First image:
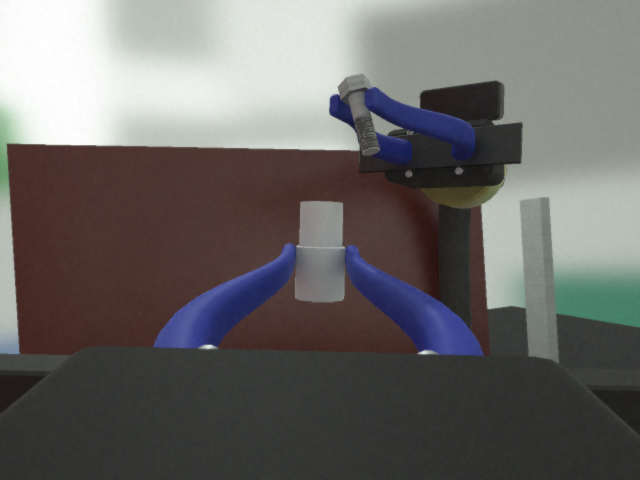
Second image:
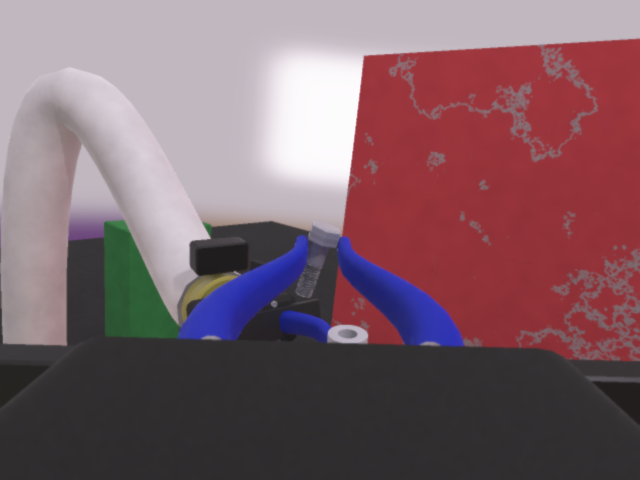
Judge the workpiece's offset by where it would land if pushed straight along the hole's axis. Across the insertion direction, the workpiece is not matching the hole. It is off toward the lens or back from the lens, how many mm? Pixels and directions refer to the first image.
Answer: Toward the lens, 6.2 mm.

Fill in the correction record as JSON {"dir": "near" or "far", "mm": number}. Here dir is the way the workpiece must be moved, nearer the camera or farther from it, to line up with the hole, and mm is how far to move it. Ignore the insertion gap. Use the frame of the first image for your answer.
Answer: {"dir": "far", "mm": 6.2}

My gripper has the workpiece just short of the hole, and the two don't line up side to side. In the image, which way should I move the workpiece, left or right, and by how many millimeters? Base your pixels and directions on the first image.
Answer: Left, 20.9 mm

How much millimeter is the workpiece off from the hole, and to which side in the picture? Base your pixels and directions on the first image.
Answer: 20.9 mm to the right

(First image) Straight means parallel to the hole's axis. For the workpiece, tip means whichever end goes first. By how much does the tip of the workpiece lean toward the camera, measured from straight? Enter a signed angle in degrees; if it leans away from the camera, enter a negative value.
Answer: 10.1°

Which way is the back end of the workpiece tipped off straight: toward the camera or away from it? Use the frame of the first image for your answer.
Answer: The back end is tipped away from the camera.

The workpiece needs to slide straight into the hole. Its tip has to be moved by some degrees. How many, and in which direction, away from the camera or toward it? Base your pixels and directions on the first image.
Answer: 10.1 degrees, away from the camera.

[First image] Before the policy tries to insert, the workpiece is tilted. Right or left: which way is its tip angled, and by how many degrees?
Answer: Right, 14.6 degrees
